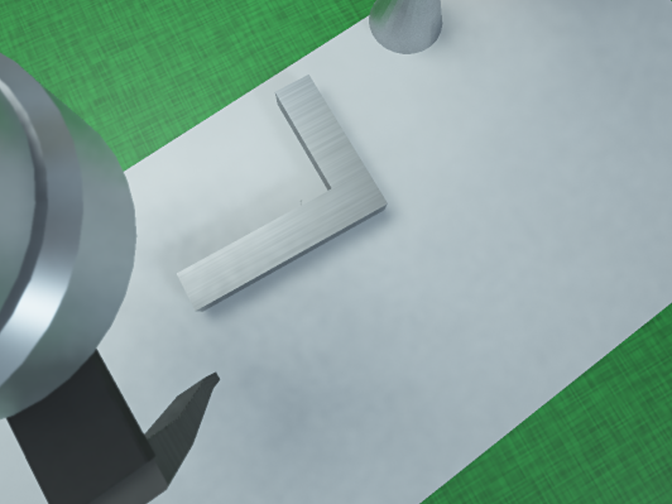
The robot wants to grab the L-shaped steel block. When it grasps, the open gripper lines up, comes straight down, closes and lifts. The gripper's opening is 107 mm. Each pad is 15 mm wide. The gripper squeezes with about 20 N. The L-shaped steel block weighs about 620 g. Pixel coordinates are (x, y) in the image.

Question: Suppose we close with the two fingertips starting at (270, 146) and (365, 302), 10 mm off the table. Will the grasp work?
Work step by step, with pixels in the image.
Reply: Way in: clear.
The fingers overlap it by 8 mm from their tips.
Width at the pads: 23 mm
Once gripped, the pads press on it head-on.
Weight: about 620 g
Center of mass: (297, 201), 16 mm horizontally from the middle of where it's gripped
The pads can hold that.
Answer: Yes.
